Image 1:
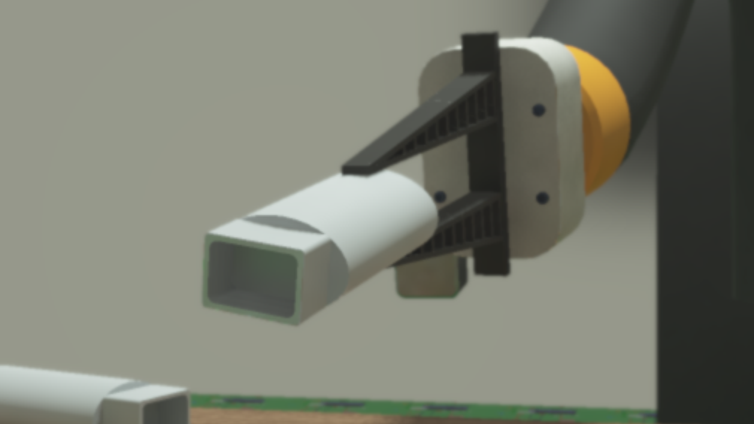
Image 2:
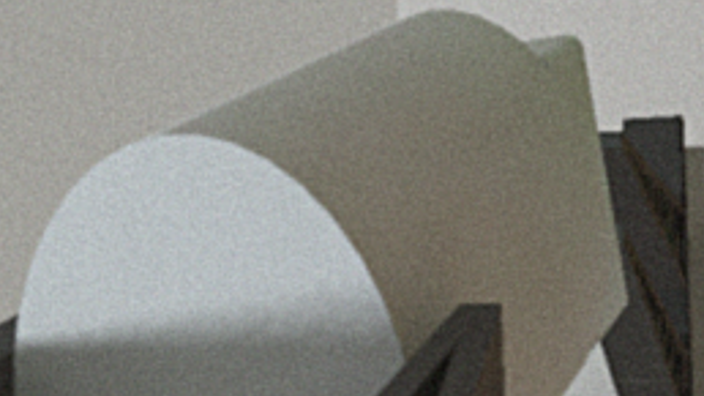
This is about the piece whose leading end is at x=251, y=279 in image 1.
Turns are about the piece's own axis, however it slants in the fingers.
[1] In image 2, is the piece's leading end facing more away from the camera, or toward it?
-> Away
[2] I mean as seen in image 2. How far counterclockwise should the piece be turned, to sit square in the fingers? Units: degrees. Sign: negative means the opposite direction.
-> -9
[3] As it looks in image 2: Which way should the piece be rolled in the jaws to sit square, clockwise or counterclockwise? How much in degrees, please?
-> Clockwise, 9 degrees
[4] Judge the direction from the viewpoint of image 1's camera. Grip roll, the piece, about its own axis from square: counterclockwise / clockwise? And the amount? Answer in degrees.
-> Clockwise, 9 degrees
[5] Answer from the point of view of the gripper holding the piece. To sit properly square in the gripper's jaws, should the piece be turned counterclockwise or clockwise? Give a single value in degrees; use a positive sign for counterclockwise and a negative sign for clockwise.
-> -9
